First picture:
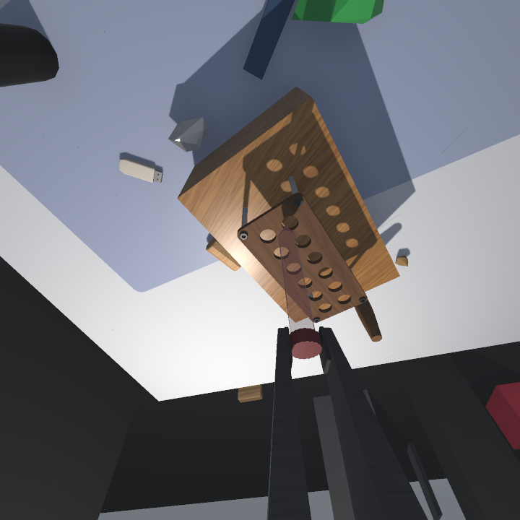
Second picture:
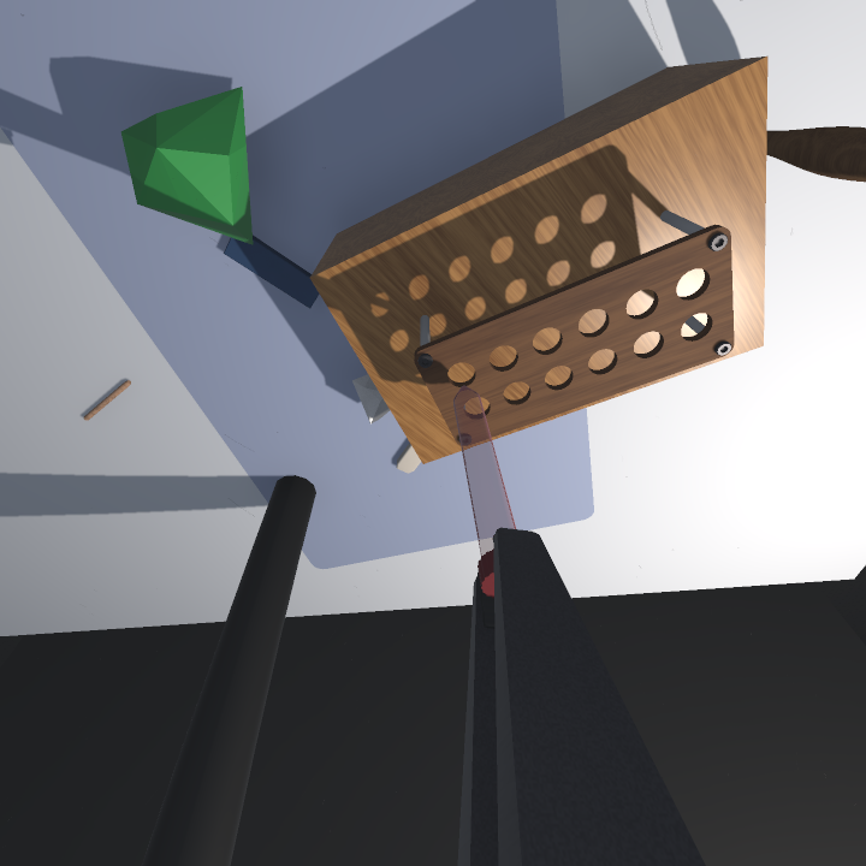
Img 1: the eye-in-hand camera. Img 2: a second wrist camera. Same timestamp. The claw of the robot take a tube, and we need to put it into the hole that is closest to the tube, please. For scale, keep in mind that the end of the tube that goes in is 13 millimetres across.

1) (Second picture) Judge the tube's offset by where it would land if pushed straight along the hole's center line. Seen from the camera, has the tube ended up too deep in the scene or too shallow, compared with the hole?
Too deep

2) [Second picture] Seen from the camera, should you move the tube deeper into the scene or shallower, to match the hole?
Shallower

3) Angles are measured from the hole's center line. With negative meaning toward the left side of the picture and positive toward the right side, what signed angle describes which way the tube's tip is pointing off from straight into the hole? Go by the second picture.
-3°
